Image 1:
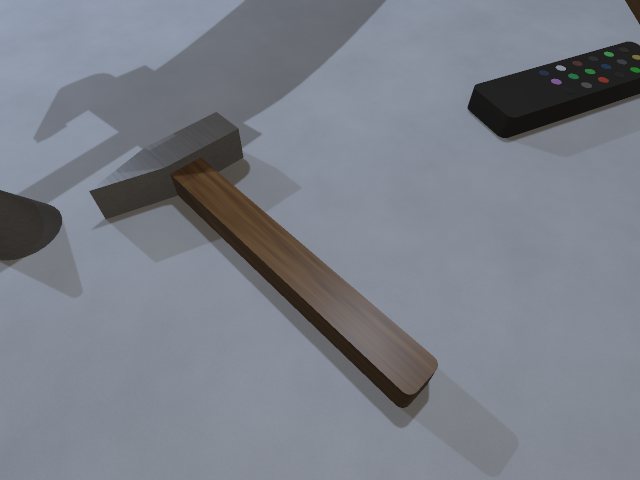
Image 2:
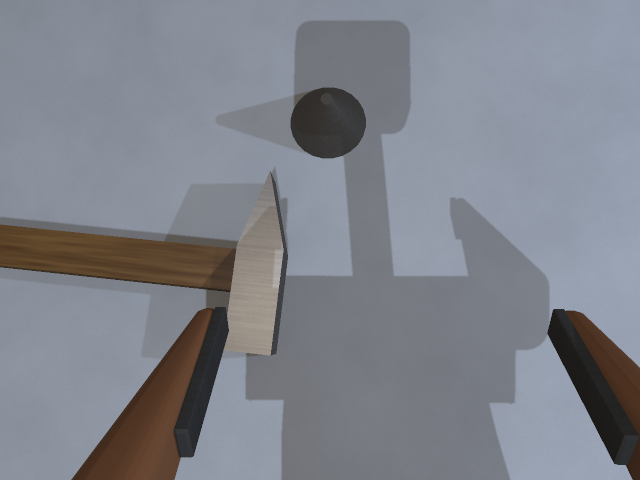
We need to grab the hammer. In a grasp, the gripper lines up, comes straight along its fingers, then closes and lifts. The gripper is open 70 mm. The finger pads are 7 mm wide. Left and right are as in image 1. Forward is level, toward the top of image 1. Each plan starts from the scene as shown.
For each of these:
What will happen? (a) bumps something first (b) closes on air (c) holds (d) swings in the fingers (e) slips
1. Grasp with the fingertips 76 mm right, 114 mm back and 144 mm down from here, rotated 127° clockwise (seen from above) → d
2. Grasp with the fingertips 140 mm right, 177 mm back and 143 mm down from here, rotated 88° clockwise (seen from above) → d
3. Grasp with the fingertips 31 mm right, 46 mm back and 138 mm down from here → c
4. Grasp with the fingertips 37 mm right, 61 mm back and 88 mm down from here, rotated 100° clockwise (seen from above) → b
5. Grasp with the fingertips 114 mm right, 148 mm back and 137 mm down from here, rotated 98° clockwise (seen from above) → d
